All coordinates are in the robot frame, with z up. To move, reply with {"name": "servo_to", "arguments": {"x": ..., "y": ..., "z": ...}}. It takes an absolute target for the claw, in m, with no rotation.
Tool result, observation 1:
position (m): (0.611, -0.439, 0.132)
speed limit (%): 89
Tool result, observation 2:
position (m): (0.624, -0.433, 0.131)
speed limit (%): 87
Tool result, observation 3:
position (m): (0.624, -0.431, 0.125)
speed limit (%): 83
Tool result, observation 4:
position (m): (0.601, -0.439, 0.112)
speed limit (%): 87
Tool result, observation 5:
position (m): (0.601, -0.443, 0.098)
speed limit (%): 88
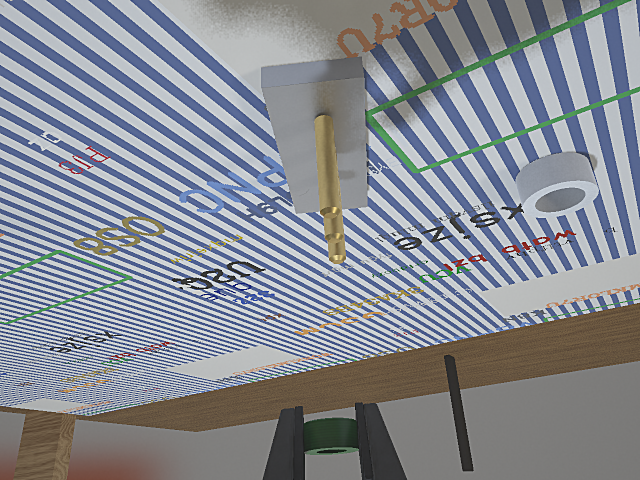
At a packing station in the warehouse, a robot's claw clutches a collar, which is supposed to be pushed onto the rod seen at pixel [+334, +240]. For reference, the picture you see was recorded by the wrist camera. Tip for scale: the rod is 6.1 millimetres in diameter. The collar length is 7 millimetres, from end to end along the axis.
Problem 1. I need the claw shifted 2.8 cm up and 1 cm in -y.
{"name": "servo_to", "arguments": {"x": 0.601, "y": -0.453, "z": 0.126}}
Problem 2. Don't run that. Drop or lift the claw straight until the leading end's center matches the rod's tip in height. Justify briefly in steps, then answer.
Now at (0.601, -0.443, 0.098)
Move by (0.000, 0.000, -0.056)
x: 0.601 + 0.000 = 0.601
y: -0.443 + 0.000 = -0.443
z: 0.098 - 0.056 = 0.042
=> {"name": "servo_to", "arguments": {"x": 0.601, "y": -0.443, "z": 0.042}}
